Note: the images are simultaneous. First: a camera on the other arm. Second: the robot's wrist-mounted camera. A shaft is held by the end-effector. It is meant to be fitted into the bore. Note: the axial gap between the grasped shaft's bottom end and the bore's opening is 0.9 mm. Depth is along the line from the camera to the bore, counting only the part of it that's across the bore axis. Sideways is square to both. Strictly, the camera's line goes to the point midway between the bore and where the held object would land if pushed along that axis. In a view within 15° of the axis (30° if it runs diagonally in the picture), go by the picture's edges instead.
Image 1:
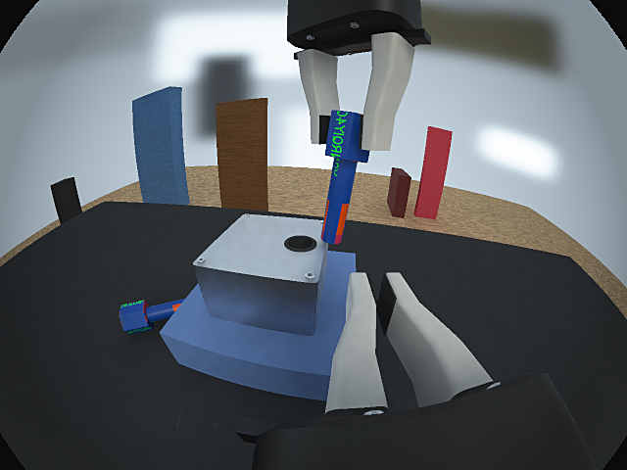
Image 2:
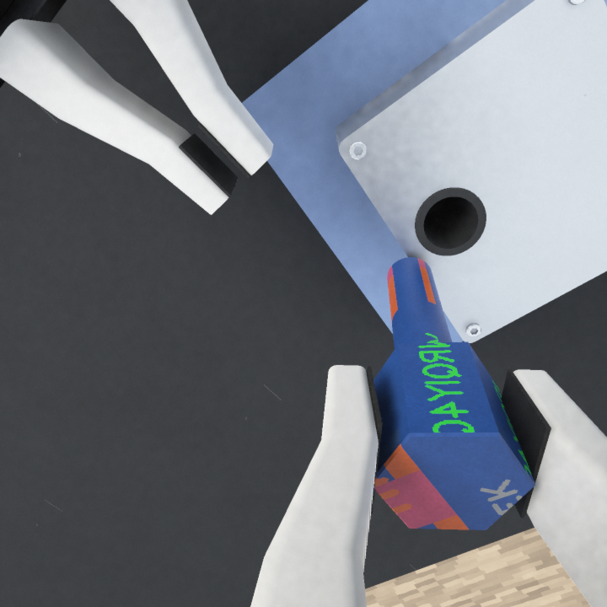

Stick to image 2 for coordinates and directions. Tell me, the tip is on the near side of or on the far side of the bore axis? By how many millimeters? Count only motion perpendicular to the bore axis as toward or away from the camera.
9.7 mm to the far side
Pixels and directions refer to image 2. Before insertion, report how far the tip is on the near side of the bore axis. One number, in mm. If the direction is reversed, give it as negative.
-9.7
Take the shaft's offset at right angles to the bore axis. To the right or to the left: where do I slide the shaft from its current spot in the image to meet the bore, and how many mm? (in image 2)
To the right, 21.6 mm
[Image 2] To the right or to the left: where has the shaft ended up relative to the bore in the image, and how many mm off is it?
To the left, 21.6 mm
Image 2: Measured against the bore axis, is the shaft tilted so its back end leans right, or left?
left
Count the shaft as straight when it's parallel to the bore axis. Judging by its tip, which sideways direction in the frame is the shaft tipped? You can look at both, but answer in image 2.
Right
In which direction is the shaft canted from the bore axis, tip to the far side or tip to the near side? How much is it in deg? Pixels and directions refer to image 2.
1° to the near side
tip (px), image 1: (331, 238)
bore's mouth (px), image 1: (300, 242)
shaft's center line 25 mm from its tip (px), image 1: (336, 208)
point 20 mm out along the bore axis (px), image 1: (301, 217)
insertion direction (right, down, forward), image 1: [-0.04, 0.88, 0.48]
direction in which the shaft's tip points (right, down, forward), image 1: [-0.14, 0.87, 0.47]
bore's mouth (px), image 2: (450, 223)
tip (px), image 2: (409, 277)
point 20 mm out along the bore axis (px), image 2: (466, 241)
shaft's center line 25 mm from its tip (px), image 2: (416, 312)
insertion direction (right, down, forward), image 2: [0.03, -0.44, 0.90]
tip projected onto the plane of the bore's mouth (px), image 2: (409, 276)
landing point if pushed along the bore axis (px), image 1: (331, 239)
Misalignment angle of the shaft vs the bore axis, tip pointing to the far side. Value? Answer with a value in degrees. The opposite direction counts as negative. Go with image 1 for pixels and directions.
0
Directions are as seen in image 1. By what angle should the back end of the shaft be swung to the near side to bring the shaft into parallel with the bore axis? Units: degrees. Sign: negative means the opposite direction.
0
